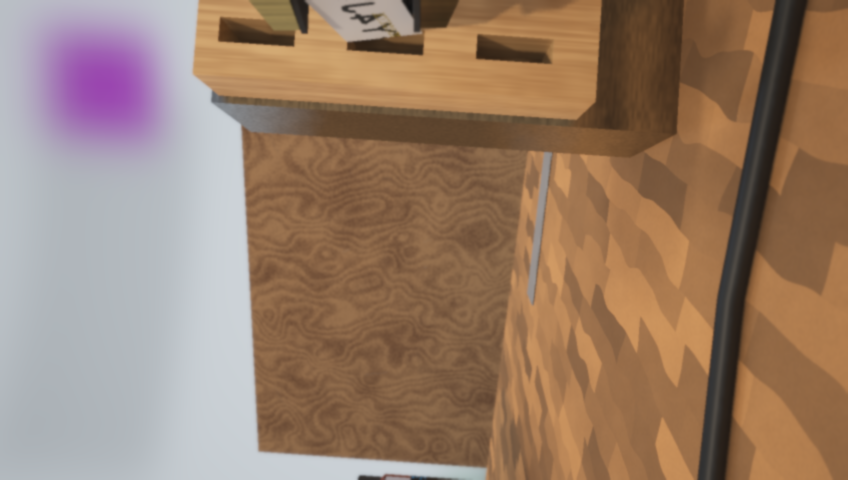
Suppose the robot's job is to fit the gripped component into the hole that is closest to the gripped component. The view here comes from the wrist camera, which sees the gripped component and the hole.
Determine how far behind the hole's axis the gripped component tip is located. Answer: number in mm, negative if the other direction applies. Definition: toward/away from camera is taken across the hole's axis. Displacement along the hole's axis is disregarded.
-0.9

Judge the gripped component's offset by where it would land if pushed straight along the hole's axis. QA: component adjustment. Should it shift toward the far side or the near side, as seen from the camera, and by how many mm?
Far side, 0.9 mm

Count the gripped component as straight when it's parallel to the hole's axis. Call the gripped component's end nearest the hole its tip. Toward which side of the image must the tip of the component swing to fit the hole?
Left

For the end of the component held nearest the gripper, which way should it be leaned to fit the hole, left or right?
right

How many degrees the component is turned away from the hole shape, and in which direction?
5° counterclockwise

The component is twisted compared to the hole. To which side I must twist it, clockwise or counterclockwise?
Clockwise

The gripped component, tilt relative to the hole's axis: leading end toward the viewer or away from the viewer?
toward

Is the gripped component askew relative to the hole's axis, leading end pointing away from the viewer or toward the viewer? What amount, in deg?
toward, 3 degrees

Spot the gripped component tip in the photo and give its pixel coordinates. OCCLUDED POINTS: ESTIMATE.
(385, 27)

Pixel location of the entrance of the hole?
(385, 40)

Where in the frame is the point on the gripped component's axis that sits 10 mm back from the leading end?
(369, 8)

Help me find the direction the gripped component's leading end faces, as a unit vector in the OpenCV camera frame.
[0.24, 0.04, 0.97]

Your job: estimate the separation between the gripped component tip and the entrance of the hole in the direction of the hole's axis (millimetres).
9.9 mm

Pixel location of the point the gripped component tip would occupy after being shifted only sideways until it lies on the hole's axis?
(382, 23)

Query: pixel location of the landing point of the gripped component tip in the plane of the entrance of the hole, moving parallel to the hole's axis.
(387, 43)

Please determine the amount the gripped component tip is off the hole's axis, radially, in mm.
1.0 mm
